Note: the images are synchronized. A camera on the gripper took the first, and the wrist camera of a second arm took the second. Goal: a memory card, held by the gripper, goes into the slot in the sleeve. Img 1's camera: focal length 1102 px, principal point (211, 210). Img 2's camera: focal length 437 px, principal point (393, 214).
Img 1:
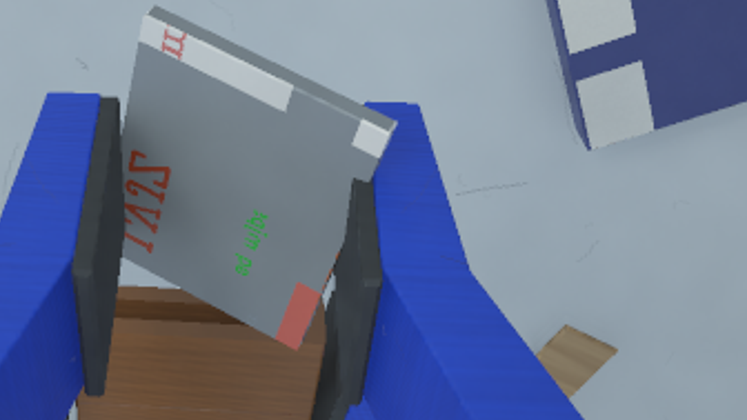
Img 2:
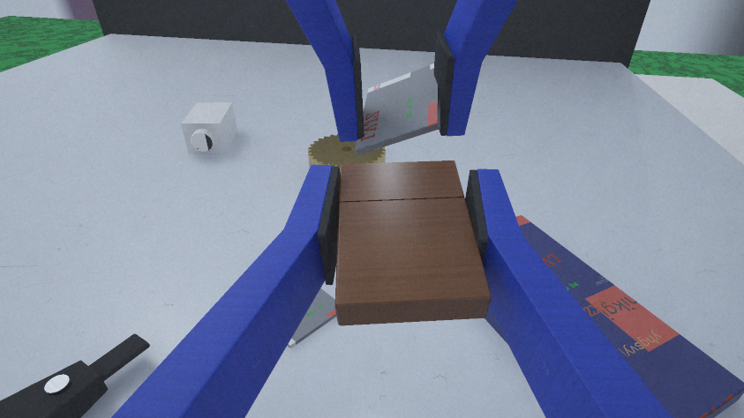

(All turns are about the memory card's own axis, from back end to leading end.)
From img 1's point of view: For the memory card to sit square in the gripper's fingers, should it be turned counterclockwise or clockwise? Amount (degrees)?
25° counterclockwise
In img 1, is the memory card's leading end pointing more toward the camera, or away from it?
Away
